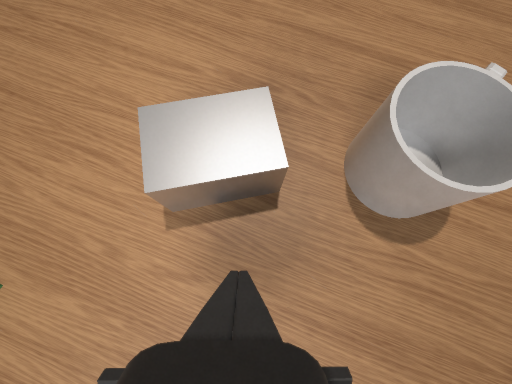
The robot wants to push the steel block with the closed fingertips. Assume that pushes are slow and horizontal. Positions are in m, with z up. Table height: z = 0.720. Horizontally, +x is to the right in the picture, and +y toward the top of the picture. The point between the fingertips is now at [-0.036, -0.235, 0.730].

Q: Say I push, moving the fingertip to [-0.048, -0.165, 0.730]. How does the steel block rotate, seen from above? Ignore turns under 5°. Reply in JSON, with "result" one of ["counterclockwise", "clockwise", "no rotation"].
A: {"result": "no rotation"}

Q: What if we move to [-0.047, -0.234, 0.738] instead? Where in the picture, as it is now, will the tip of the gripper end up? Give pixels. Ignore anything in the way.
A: [222, 274]

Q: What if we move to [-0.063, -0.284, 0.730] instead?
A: [196, 353]

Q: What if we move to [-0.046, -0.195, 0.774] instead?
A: [218, 208]
